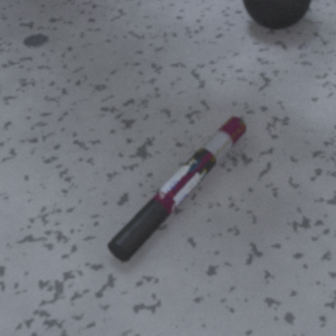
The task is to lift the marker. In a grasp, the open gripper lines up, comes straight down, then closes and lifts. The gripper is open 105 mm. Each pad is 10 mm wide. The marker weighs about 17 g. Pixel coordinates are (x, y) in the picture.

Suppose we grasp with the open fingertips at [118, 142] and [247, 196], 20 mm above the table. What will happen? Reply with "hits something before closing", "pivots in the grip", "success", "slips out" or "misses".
misses
